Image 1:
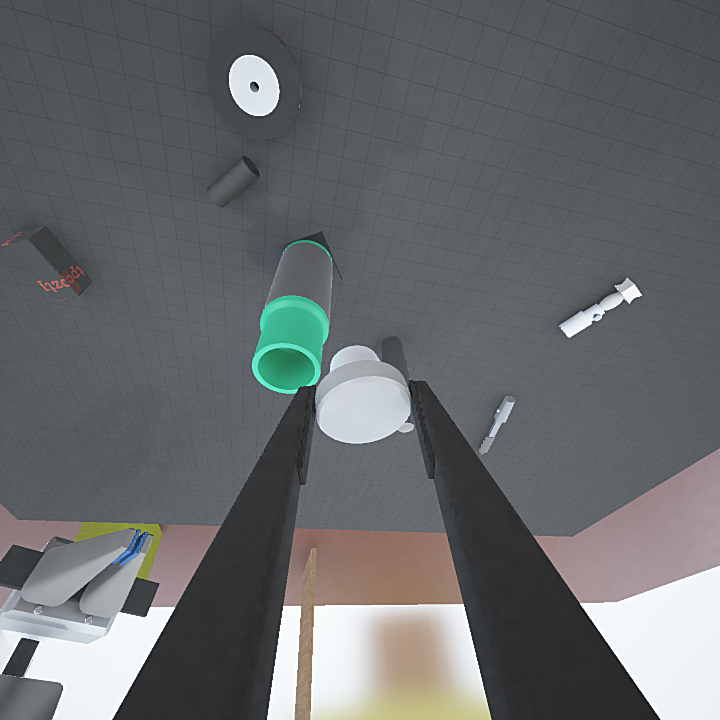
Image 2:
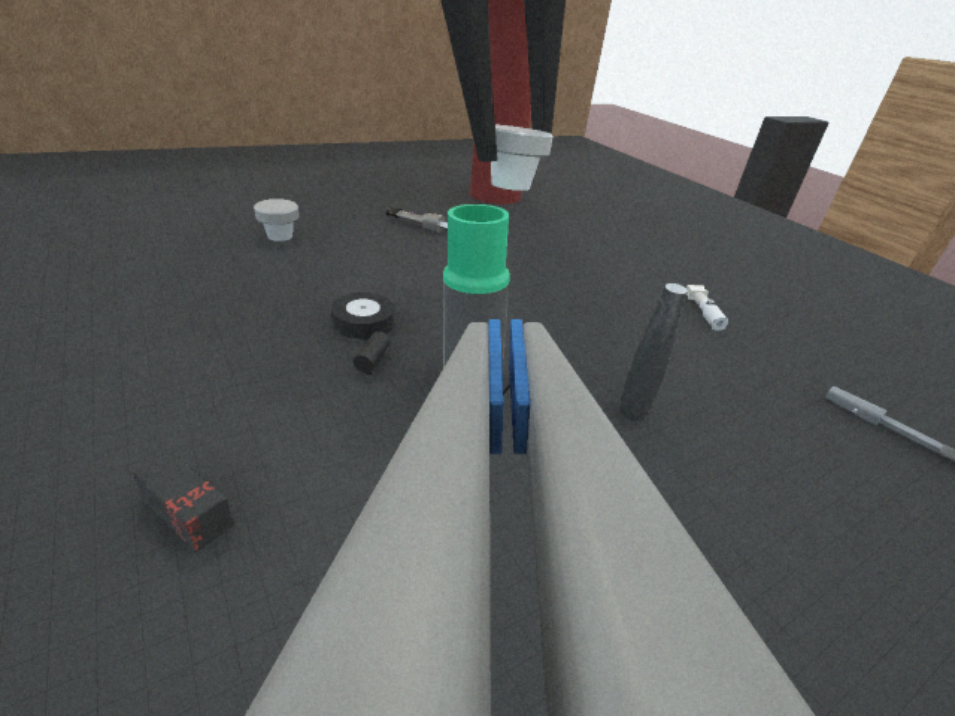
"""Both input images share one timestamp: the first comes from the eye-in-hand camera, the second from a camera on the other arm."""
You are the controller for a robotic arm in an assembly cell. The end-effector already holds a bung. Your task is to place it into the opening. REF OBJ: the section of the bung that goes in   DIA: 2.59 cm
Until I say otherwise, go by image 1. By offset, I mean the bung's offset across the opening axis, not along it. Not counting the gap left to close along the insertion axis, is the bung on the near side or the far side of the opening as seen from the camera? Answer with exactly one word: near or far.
near

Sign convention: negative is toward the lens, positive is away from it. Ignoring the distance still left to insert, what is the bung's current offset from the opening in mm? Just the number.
-13

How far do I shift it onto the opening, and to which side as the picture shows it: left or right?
30 mm to the left

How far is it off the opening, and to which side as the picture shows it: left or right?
30 mm to the right

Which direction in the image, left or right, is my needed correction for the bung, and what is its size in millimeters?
Left, 30 mm

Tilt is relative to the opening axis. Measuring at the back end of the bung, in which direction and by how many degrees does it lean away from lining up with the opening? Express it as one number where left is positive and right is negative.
-7°

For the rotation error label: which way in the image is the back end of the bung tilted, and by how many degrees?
Right, 7°

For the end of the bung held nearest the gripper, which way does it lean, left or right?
right
